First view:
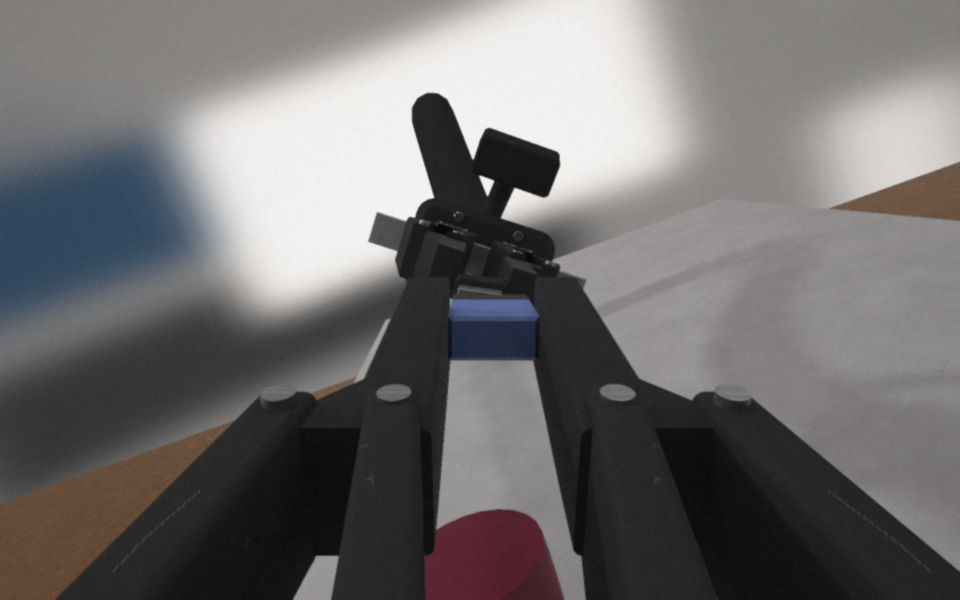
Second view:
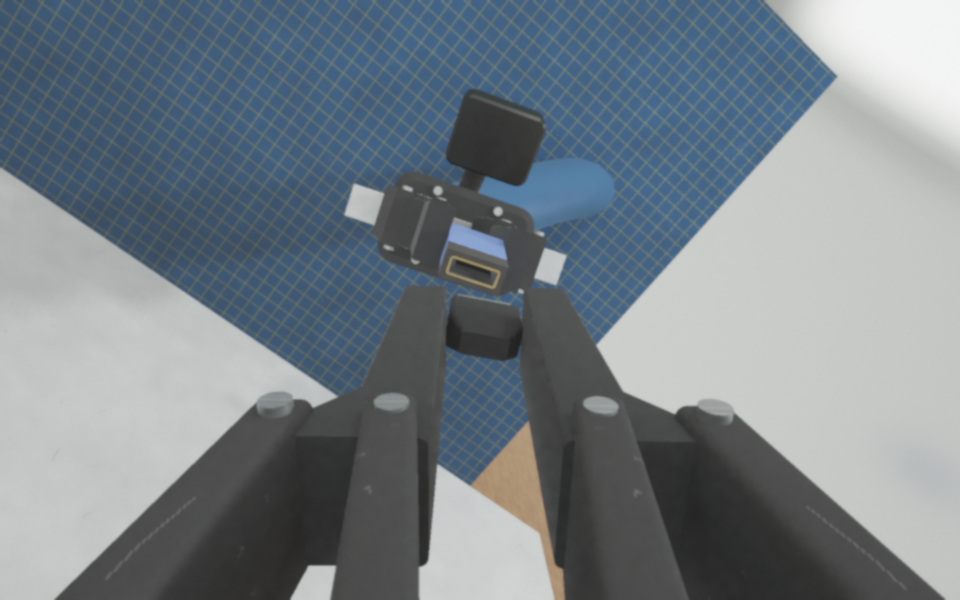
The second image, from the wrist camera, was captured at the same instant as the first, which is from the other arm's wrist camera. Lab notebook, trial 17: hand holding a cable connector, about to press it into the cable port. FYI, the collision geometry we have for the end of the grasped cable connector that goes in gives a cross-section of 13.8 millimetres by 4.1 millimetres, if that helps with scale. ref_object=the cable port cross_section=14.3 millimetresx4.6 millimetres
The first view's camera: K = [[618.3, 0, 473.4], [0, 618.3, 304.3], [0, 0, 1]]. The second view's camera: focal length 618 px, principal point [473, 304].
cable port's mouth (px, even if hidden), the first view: [489, 311]
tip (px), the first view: [479, 297]
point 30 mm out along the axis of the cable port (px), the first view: [487, 296]
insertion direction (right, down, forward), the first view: [0.00, 0.15, -0.99]
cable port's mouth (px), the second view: [473, 272]
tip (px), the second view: [482, 305]
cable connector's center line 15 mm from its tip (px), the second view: [483, 326]
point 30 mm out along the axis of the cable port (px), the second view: [473, 306]
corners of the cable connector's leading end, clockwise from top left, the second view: [457, 293], [510, 303], [507, 318], [454, 308]
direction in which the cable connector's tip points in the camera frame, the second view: [0.00, -0.31, 0.95]
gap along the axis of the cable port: 28 mm
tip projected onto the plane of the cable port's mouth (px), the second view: [480, 274]
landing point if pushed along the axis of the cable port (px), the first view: [480, 311]
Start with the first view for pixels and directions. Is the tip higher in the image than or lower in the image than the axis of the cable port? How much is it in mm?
0 mm
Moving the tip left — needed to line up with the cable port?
no
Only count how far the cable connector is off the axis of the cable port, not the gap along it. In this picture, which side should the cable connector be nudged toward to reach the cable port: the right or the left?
It should be nudged toward the right.
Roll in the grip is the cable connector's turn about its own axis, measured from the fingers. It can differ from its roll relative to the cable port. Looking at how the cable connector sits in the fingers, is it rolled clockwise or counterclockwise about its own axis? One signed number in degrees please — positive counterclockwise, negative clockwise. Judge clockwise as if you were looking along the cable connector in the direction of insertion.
-10
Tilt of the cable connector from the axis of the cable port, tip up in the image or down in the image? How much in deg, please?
down, 1 deg
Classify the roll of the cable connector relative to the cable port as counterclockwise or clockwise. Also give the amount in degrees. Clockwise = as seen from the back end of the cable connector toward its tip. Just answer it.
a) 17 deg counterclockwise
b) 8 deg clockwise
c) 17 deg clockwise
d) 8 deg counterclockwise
d
